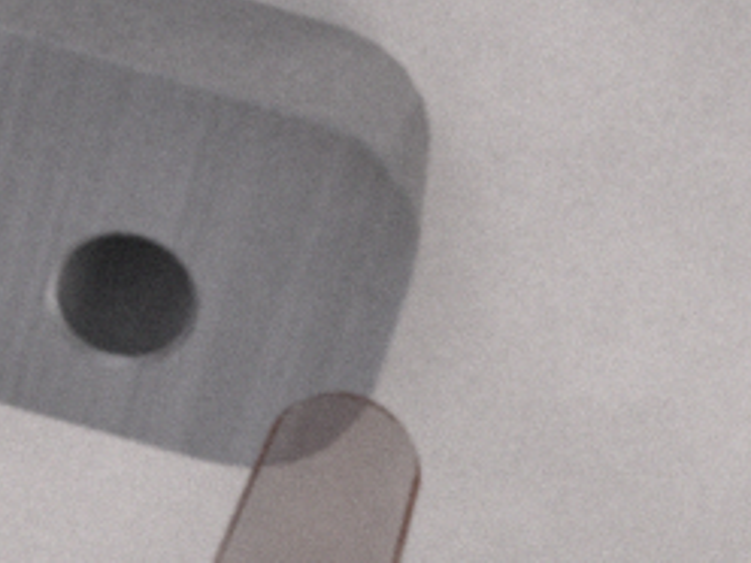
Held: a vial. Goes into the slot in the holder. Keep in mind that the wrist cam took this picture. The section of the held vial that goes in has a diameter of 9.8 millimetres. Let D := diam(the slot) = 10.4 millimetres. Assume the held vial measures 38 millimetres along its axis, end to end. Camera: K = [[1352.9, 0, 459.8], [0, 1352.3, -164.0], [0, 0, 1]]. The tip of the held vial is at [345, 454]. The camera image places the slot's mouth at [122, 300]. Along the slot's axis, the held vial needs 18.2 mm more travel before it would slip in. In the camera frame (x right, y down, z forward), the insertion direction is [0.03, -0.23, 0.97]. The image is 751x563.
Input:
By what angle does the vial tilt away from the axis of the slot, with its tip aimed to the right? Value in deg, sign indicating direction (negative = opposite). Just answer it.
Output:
+7
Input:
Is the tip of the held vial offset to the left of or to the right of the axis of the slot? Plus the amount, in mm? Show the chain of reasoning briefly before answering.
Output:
Tip at [345, 454], slot at [122, 300]
Gap along the axis ≈ 18.2 mm
Pushed straight in, it lands at [372, 288]
Its miss has a component of 234.4 px to the right
Scale that way ≈ 13.45 px/mm
Offset = 234.4 / 13.45 = 17.4 mm
Answer: right, 17.4 mm
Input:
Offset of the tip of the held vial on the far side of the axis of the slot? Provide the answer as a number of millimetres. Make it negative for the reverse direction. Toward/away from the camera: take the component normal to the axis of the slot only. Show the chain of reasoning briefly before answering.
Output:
Tip at [345, 454], slot at [122, 300]
Gap along the axis ≈ 18.2 mm
Pushed straight in, it lands at [372, 288]
Its miss has a component of 83.0 px nearer to the camera
Scale that way ≈ 11.93 px/mm
Offset = 83.0 / 11.93 = 7.0 mm
Answer: -7.0
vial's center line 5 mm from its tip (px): [325, 513]
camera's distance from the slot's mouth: 11.0 cm
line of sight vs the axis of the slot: 35°
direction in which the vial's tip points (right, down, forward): [0.15, -0.24, 0.96]
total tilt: 7°
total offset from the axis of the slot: 18.8 mm
